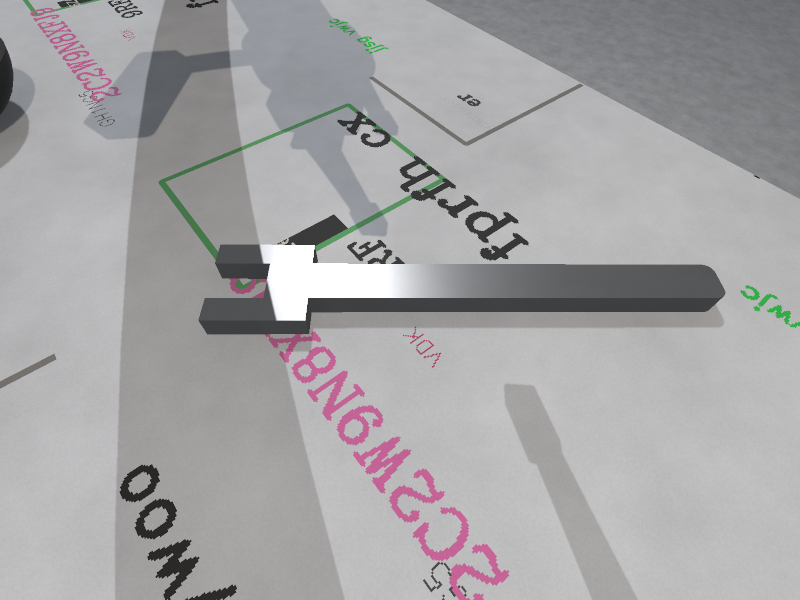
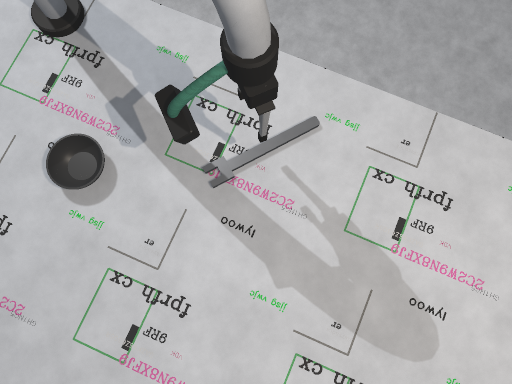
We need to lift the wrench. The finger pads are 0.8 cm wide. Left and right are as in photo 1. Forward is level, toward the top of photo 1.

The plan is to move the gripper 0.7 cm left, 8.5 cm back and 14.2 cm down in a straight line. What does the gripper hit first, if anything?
The table
